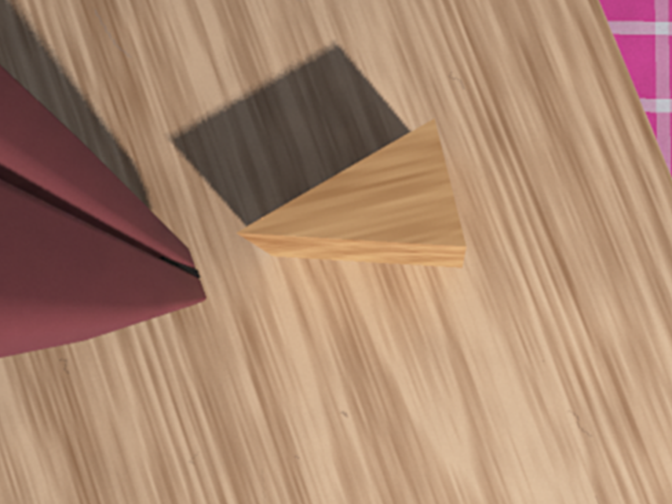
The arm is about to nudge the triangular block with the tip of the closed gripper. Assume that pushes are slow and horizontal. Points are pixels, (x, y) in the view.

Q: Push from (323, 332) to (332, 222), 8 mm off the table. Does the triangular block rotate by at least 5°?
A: Yes
